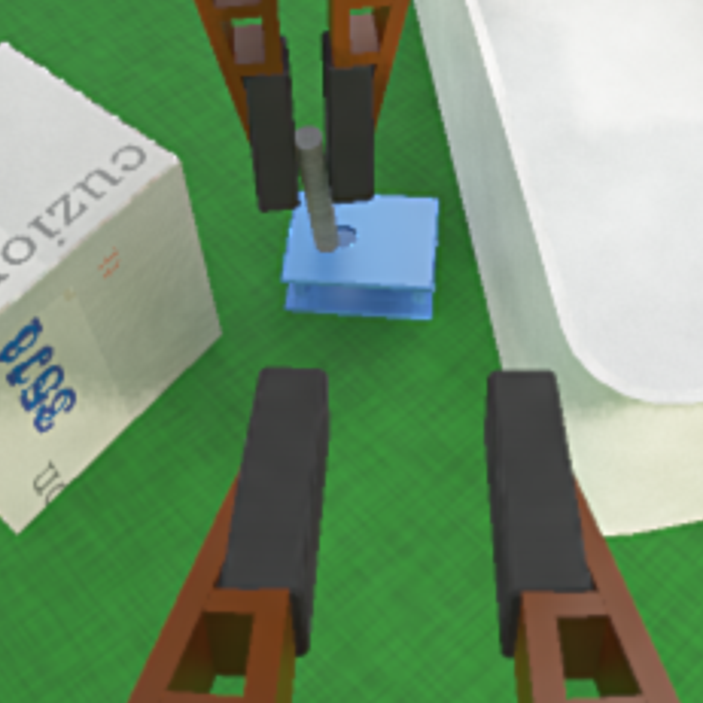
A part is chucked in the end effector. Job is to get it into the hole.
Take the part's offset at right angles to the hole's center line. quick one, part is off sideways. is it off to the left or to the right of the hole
to the left
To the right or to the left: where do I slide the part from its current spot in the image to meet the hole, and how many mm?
To the right, 4.1 mm
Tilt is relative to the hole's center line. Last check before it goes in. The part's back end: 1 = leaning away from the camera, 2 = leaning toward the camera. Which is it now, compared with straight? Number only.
2
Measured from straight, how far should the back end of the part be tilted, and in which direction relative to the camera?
5°, away from the camera
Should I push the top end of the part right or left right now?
Right
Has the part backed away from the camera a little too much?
No
